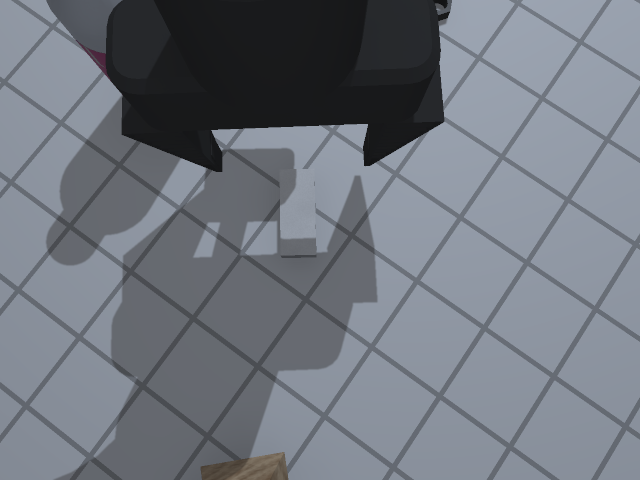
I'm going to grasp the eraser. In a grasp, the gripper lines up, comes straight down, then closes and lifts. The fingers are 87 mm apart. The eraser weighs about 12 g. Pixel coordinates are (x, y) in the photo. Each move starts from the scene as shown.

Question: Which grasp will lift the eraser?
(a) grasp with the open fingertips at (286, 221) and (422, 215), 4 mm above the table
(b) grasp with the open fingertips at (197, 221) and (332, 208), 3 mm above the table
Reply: (b)

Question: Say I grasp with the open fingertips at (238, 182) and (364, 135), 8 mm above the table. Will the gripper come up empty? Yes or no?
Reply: Yes

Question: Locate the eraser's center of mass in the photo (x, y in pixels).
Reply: (298, 213)

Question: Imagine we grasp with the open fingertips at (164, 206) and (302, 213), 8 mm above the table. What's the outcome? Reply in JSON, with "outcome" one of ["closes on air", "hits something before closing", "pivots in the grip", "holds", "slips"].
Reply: {"outcome": "hits something before closing"}

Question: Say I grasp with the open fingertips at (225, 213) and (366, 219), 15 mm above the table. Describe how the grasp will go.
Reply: The fingers miss it, and close on air.

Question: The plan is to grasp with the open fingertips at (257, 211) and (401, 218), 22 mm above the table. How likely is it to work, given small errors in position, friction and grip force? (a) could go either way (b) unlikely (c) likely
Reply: b

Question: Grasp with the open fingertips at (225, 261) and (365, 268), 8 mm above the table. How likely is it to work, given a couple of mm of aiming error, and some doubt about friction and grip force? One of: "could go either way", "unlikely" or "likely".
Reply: could go either way
